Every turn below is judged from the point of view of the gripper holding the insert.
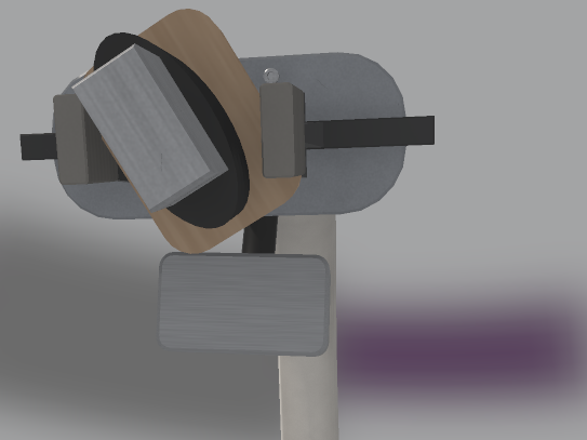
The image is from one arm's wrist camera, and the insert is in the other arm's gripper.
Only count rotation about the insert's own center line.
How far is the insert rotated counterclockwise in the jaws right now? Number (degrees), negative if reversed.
-30
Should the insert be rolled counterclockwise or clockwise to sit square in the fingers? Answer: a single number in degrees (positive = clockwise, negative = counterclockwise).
-30
